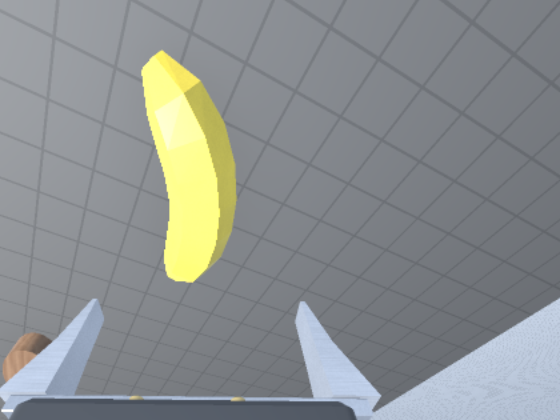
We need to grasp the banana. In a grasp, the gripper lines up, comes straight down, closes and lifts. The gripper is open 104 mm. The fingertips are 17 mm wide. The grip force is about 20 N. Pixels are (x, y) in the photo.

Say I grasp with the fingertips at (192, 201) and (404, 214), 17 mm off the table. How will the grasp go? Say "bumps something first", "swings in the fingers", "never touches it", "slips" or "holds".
bumps something first
